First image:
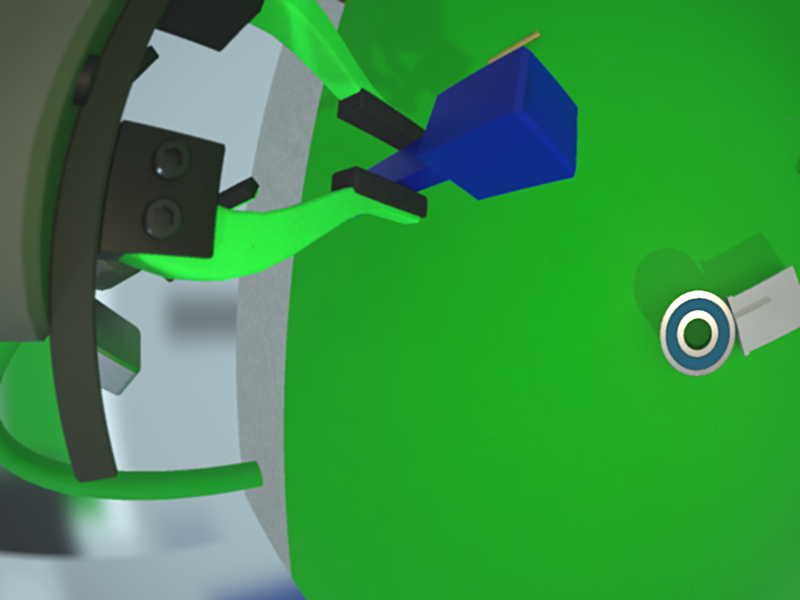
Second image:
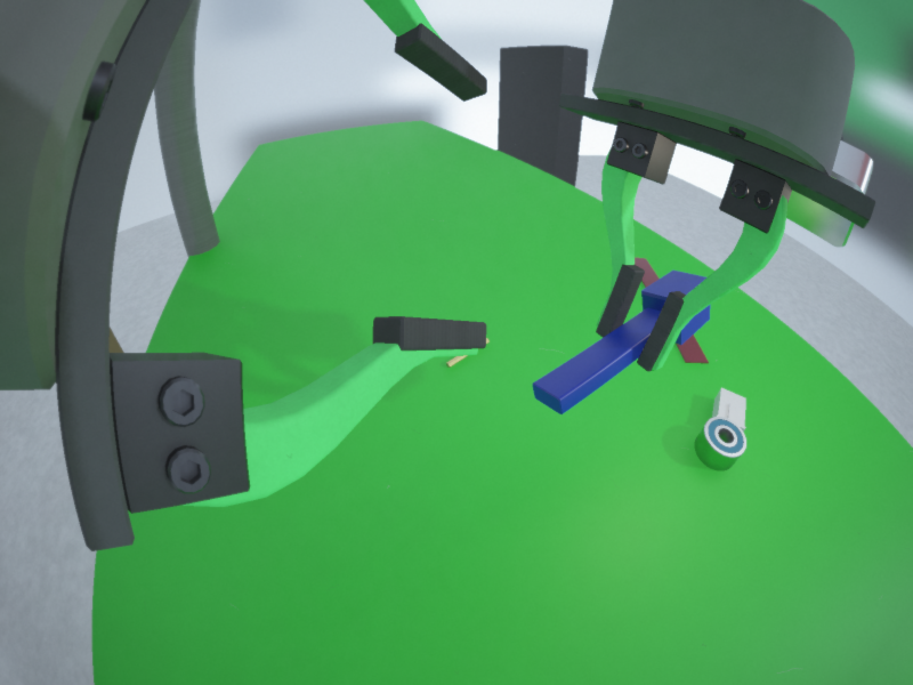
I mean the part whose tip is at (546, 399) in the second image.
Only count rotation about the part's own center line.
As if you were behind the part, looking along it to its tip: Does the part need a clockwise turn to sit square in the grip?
no
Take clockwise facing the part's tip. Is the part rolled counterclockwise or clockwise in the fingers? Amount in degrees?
counterclockwise, 18°
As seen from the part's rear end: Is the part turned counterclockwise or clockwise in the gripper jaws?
clockwise
